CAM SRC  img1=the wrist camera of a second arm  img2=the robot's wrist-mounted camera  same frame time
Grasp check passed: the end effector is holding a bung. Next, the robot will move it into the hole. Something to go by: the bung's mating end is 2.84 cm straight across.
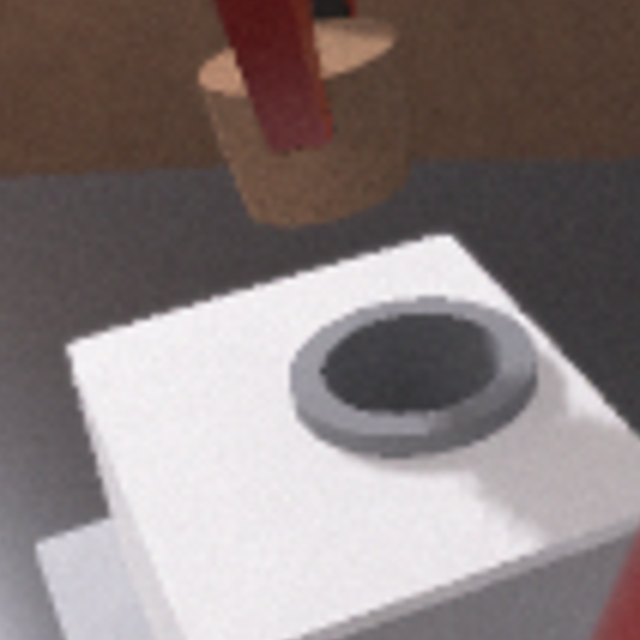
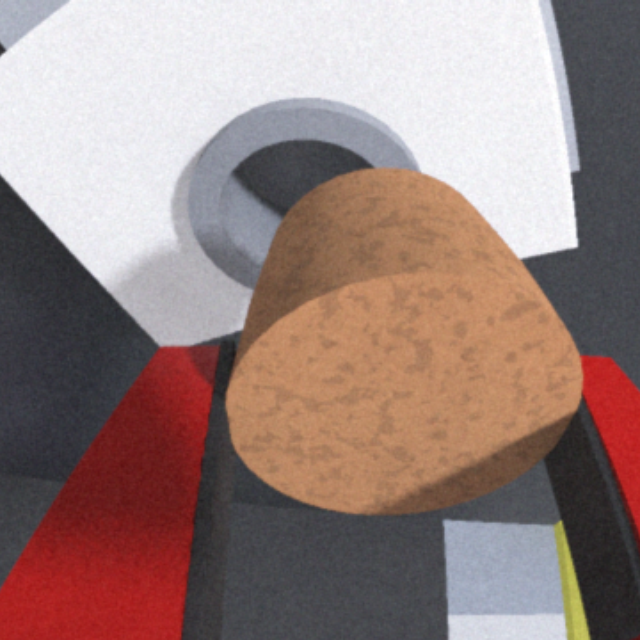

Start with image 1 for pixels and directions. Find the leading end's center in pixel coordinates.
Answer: [328, 187]

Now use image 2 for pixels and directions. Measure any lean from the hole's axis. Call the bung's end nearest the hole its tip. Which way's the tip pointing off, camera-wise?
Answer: Away from the camera.

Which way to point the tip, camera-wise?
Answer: Toward the camera.

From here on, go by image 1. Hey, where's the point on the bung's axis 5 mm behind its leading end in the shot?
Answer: [321, 158]

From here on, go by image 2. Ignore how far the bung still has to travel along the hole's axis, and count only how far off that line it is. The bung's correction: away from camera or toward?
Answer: Away from the camera.

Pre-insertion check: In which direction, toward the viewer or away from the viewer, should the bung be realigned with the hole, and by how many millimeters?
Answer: Away from the viewer, 10.9 mm

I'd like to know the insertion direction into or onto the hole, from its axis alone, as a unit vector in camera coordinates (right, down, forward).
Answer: [0.05, -0.84, 0.54]

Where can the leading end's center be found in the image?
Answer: [382, 271]

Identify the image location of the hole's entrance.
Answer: [306, 217]

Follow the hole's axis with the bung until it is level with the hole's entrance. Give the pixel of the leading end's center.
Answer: [373, 161]

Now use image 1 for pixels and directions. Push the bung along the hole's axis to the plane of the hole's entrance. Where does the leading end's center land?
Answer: [347, 332]

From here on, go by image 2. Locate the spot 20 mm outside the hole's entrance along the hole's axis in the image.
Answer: [298, 300]

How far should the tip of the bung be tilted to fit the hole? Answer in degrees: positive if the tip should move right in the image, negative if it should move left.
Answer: +3°

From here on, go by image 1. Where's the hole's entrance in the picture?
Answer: [412, 361]

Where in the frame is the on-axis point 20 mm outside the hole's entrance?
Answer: [399, 249]

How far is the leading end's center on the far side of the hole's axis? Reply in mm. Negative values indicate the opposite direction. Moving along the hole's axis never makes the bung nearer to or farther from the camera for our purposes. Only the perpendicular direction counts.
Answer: 11.3

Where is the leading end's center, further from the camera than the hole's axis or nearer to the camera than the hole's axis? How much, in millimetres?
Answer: 11.3 mm further

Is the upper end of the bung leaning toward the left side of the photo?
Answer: Yes

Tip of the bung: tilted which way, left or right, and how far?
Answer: 6° to the right
